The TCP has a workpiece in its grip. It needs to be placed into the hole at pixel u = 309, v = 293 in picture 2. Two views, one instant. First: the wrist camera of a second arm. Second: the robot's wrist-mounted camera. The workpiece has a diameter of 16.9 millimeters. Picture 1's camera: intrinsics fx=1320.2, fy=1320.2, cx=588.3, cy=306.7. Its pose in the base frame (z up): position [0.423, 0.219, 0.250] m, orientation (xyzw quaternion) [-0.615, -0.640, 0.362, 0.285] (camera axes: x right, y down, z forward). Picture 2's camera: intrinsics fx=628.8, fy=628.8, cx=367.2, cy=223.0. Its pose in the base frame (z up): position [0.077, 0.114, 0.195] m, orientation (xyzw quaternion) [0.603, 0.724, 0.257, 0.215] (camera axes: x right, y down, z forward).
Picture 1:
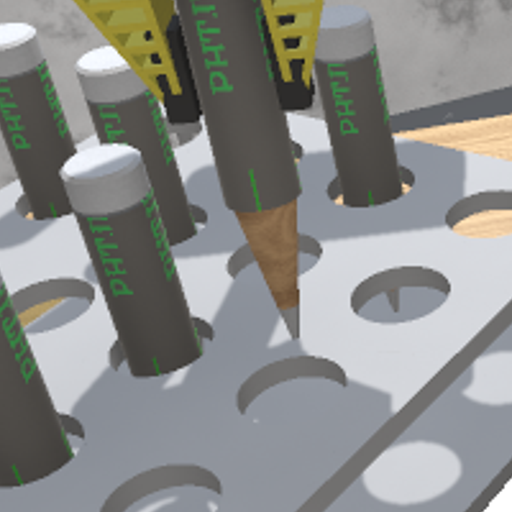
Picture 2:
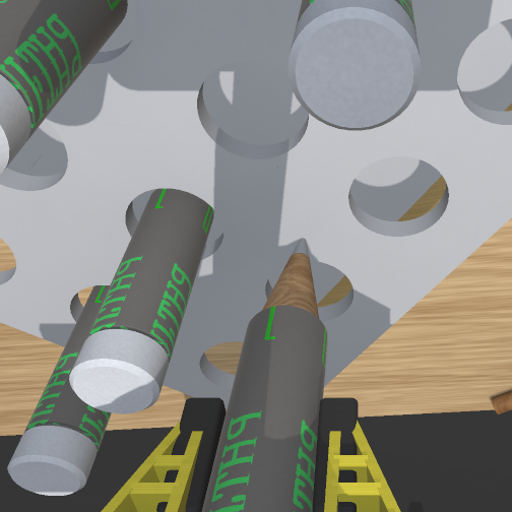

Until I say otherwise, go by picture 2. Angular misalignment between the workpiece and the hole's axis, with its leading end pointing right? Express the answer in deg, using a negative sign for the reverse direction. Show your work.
Leading end at (302, 240)
50 mm back along its center line: (278, 387)
If it were straight, that would be at (281, 408)
The difference has a component of 4.9 px left
At about 5.25 px/mm, that's 4.9 / 5.25 = 0.9 mm
Its rear end leans asin(0.9 / 50) = 1° that way, so its leading end points right
Answer: 1

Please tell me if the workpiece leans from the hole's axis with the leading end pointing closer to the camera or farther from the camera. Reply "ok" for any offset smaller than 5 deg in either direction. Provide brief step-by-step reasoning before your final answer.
If it were straight, the workpiece would be seen about 41° from end-on
It's seen about 34° from end-on
Its rear end leans 41 - 34 = 7° closer to the camera, so its leading end points farther from the camera
Answer: farther

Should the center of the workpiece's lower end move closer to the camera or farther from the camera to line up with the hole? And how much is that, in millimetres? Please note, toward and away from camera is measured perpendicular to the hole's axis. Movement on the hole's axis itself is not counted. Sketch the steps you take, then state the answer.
Picture 2: leading end at (302, 240), hole at (309, 293)
Picture 1: leading end at (295, 337), hole at (291, 389)
Let g be the gap along the axis, d the offset away from picture 2's camera, and s the offset to the right in picture 2
s ≈ -3.4 mm
In picture 2 it looks -13.1 mm out along the axis: 0.72 g + 0.7 d + 0.01 s = -13.1
In picture 1 it looks 11.4 mm out along the axis: 0.81 g - 0.55 d - 0.22 s = 11.4
Solving: g = 0.3 mm, d = -19.0 mm
Answer: 19.0 mm farther

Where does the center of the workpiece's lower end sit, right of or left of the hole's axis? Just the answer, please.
left
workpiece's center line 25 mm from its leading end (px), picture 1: (273, 241)
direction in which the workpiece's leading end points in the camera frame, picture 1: [0.09, 0.88, 0.47]
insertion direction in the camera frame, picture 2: [0.00, -0.63, 0.78]
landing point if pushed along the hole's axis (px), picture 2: (302, 240)
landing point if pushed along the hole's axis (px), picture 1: (296, 338)

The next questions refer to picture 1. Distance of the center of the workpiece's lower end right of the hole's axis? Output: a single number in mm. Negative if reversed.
3.8

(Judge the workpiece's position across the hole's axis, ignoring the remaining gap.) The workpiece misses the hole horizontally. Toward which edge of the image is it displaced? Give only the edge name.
right
